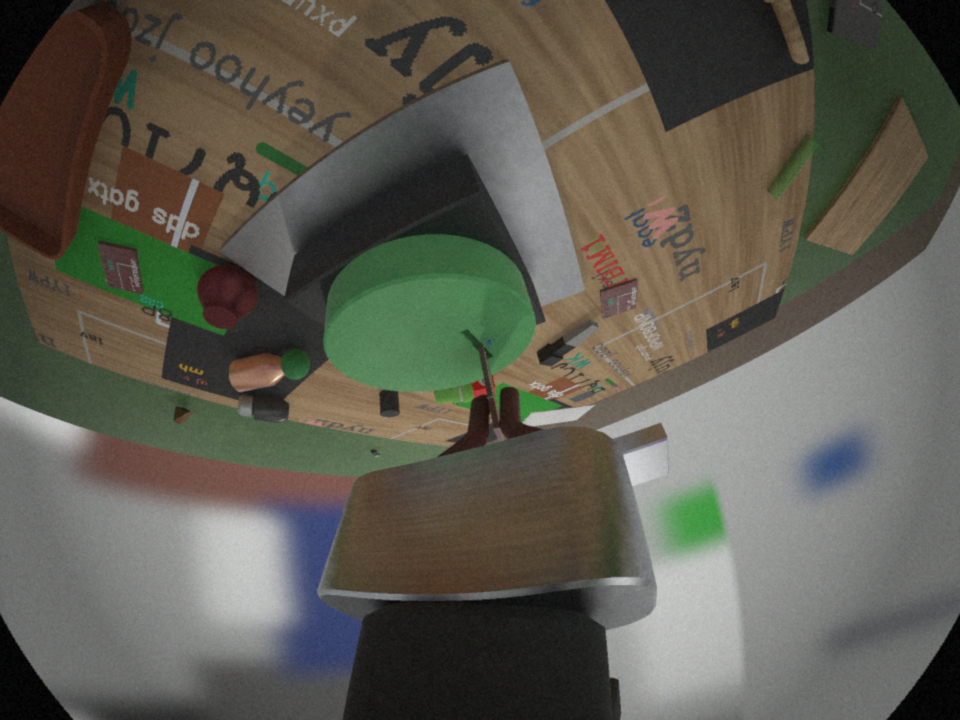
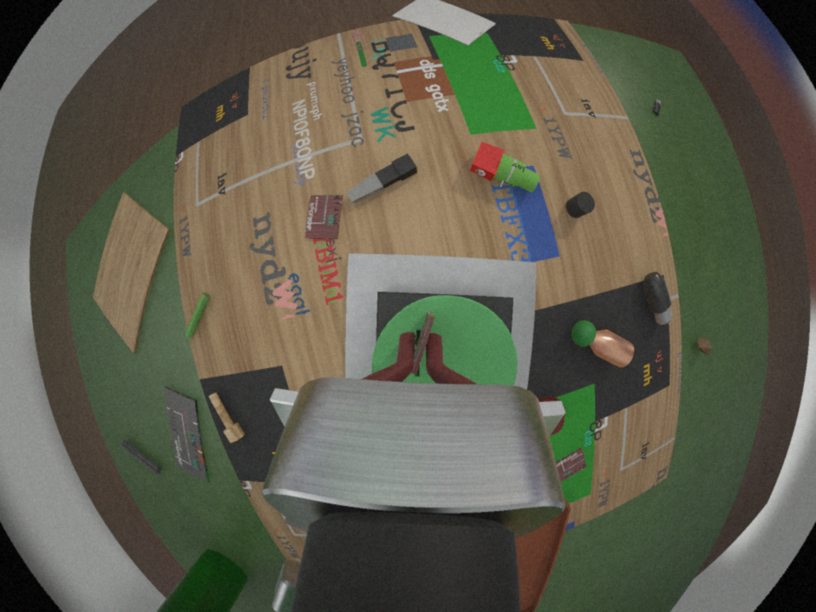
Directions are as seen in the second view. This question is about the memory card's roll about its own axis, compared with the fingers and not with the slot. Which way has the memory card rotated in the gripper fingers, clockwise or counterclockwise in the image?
Clockwise

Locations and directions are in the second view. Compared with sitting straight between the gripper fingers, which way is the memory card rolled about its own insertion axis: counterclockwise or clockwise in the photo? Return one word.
clockwise

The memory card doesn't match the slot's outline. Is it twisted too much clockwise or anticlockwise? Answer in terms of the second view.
clockwise

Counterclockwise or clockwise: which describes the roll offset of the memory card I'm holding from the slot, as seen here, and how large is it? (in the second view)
Clockwise, 15°.

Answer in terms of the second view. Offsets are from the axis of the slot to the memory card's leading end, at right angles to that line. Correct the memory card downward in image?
Yes

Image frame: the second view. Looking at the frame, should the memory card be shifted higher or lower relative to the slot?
Lower

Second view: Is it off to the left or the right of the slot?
right

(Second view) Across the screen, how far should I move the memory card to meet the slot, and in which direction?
2 mm to the left
